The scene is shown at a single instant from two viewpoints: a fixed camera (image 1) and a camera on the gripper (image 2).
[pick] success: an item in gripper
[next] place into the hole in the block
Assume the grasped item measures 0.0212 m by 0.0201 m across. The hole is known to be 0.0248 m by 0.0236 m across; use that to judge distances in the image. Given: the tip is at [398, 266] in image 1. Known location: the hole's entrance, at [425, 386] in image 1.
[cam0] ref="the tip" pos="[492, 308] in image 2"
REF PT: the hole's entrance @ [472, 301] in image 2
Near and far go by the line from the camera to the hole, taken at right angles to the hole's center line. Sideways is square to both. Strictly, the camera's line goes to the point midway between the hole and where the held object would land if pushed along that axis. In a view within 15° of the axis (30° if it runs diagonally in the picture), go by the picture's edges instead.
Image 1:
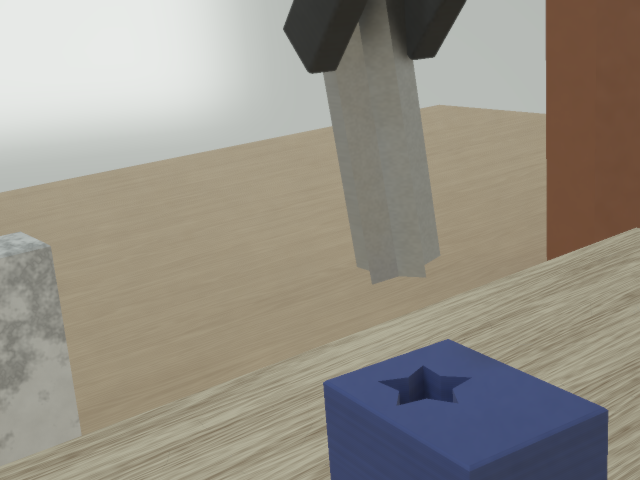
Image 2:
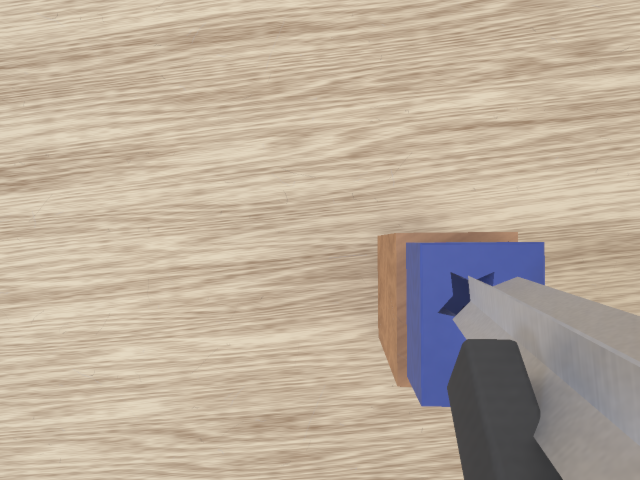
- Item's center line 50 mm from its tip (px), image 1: [367, 67]
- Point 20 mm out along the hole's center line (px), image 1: [422, 313]
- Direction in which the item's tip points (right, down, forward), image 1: [0.17, 0.92, 0.34]
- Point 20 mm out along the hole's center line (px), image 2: [492, 310]
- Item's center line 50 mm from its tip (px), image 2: [560, 359]
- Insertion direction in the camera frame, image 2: [0.05, 0.00, 1.00]
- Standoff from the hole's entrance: 3.3 cm
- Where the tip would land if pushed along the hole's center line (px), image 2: [459, 293]
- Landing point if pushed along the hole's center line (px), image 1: [404, 387]
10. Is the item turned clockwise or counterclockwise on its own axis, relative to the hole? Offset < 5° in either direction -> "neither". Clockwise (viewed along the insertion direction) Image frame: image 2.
neither
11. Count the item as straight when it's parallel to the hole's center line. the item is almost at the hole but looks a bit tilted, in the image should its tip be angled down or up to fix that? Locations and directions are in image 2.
its tip should be angled down.
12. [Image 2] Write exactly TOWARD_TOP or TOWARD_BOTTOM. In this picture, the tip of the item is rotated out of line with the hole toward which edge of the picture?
TOWARD_TOP
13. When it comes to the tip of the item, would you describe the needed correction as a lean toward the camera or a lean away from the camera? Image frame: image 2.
Toward
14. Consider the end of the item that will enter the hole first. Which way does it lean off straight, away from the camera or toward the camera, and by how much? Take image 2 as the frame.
Away from the camera, 6°
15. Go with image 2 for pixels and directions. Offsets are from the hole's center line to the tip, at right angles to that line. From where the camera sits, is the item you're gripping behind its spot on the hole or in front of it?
In front
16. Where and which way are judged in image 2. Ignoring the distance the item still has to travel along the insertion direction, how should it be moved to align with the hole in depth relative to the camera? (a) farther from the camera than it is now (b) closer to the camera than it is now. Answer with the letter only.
a
